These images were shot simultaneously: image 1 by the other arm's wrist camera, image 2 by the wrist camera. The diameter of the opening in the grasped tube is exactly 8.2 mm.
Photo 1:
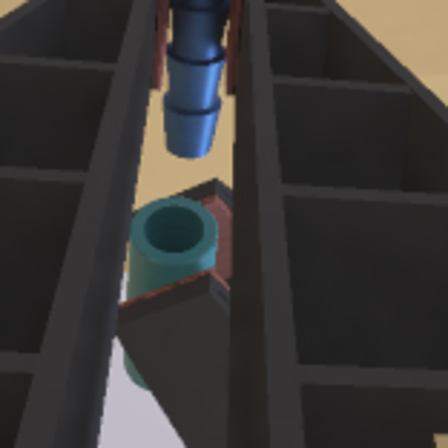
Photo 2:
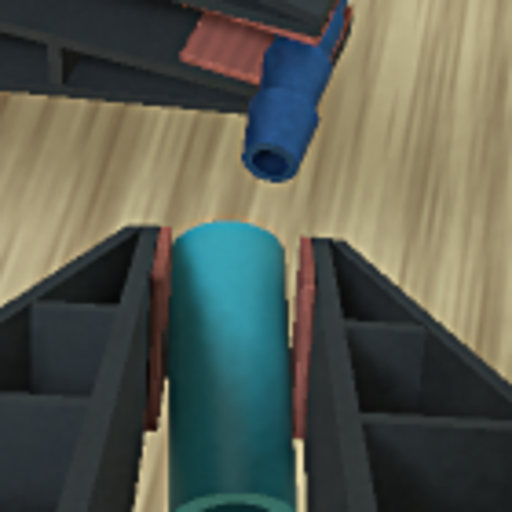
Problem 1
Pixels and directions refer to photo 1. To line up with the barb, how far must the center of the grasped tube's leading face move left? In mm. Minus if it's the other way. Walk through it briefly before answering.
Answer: Leading end at (174, 229), barb at (188, 146)
Gap along the axis ≈ 12.3 mm
Pushed straight on, it lands at (180, 153)
Its miss has a component of 7.5 px left
Scale that way ≈ 7.68 px/mm
Offset = 7.5 / 7.68 = 1.0 mm
So: -1.0

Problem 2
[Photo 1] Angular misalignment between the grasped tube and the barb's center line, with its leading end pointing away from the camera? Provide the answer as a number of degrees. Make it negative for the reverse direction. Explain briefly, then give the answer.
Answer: Leading end at (174, 229)
10 mm back along its center line: (170, 274)
If it were straight, that would be at (169, 287)
The difference has a component of 11.2 px farther from the camera
At about 4.65 px/mm, that's 11.2 / 4.65 = 2.4 mm
Its rear end leans asin(2.4 / 10) = 14° that way, so its leading end points closer to the camera
So: -14

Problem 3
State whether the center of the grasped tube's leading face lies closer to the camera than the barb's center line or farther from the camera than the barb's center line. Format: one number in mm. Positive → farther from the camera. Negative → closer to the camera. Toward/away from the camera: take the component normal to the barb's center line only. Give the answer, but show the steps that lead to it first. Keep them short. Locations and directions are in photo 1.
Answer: Photo 1: leading end at (174, 229), barb at (188, 146)
Photo 2: leading end at (226, 255), barb at (270, 163)
Let g be the gap along the axis, d the offset away from photo 1's camera, and s the offset to the right in photo 1
s ≈ -1.0 mm
In photo 1 it looks 11.3 mm out along the axis: 0.83 g - 0.55 d = 11.3
In photo 2 it looks -1.7 mm across the axis (right is positive): 0.99 d - 0.12 s = -1.7
Solving: g = 12.4 mm, d = -1.8 mm
So: -1.8
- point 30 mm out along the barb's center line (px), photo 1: (173, 321)
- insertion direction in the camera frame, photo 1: [0.14, -0.88, -0.45]
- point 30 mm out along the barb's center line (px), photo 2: (204, 397)
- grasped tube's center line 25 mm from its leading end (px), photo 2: (232, 470)
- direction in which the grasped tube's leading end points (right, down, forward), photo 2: [-0.09, -0.84, 0.53]
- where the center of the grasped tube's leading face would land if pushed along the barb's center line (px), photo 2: (252, 165)
